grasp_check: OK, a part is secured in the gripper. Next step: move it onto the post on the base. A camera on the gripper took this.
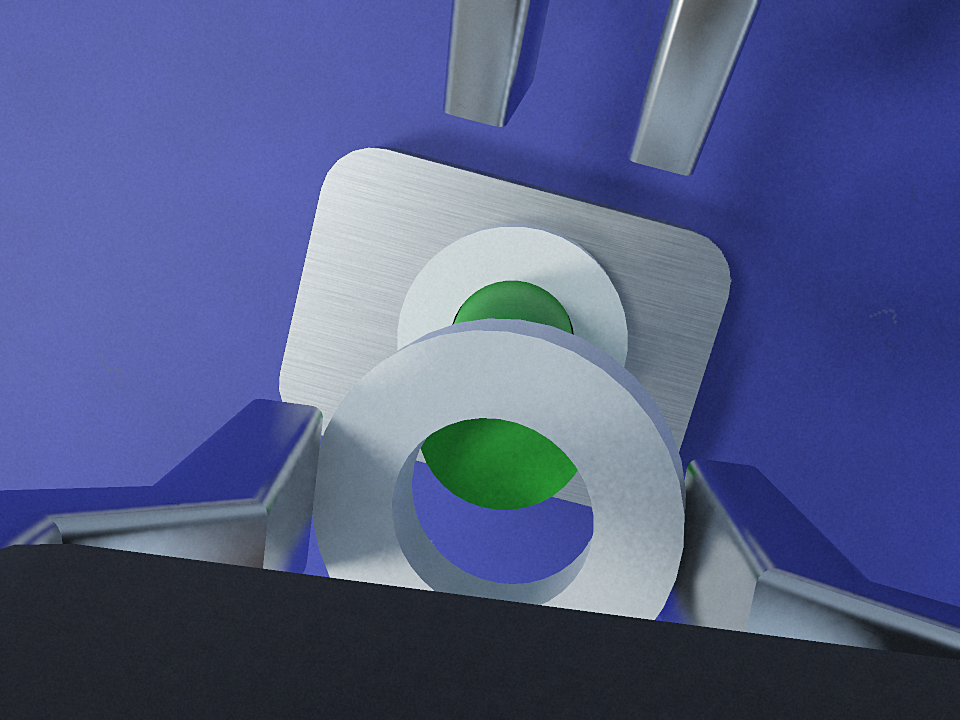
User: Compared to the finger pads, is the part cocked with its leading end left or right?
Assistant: Right
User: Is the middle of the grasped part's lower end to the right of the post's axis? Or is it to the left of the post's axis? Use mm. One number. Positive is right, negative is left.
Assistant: 0.8
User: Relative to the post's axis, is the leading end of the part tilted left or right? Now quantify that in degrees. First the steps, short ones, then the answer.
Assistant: Leading end at (504, 493)
10 mm back along its center line: (486, 524)
If it were straight, that would be at (502, 525)
The difference has a component of 15.8 px left
At about 9.51 px/mm, that's 15.8 / 9.51 = 1.7 mm
Its rear end leans asin(1.7 / 10) = 10° that way, so its leading end points right
=> Right, 10°
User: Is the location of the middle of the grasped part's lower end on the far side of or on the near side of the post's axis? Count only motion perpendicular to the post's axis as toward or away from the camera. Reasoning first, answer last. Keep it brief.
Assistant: Leading end at (504, 493), post at (503, 428)
Gap along the axis ≈ 10.8 mm
Pushed straight on, it lands at (506, 464)
Its miss has a component of 35.9 px to the far side
Scale that way ≈ 7.7 px/mm
Offset = 35.9 / 7.7 = 4.7 mm
=> Far side
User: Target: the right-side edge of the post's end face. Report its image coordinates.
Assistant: (589, 435)
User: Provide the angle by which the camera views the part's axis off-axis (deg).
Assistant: 22°
